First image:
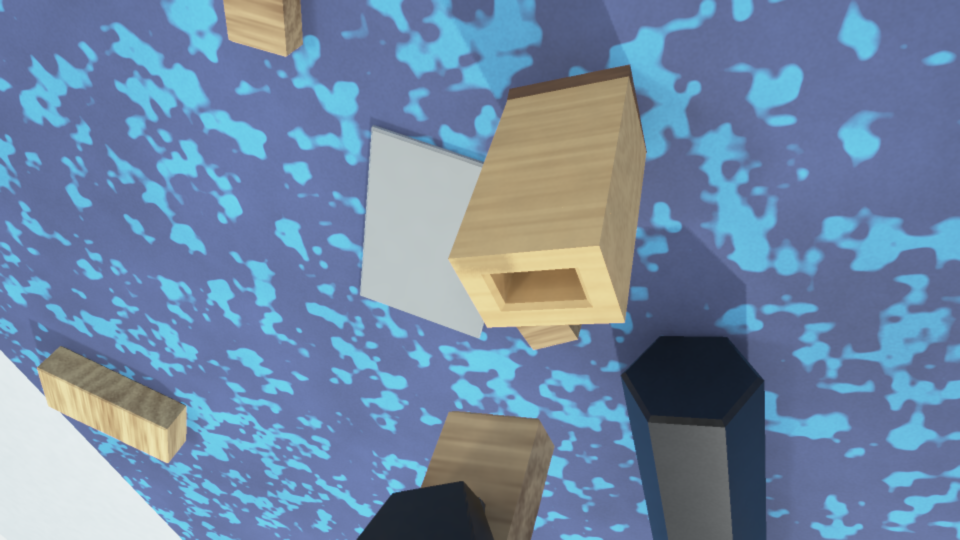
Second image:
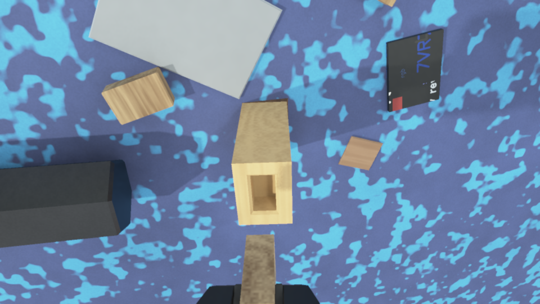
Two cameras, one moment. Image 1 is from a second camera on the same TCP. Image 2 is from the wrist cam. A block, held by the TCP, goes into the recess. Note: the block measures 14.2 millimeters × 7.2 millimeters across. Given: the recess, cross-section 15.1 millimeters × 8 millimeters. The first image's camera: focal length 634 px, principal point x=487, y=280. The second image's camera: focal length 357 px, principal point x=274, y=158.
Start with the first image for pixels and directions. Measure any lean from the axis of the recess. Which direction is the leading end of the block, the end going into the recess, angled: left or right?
right
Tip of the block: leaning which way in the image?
Right
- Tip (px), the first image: x=502, y=425
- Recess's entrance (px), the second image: x=263, y=195
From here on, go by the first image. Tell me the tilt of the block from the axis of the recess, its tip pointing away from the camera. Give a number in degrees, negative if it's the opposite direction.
-1
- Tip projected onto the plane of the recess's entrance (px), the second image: x=263, y=194
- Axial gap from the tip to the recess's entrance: 25.5 mm
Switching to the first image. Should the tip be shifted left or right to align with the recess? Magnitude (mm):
Right, 0.3 mm
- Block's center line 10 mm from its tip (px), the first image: x=481, y=491
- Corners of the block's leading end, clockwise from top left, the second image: x=248, y=235, x=271, y=234, x=273, y=270, x=252, y=271
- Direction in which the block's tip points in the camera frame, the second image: [0.00, -0.48, 0.87]
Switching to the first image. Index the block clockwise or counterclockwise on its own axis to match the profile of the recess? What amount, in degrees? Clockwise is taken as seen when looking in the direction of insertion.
0°
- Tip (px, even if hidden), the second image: x=261, y=253
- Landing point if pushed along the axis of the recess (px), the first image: x=535, y=291
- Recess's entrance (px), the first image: x=537, y=291
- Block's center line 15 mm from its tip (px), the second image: x=260, y=299
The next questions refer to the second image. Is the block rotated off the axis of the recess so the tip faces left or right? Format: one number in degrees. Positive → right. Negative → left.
0
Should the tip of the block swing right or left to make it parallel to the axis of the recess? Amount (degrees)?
0°
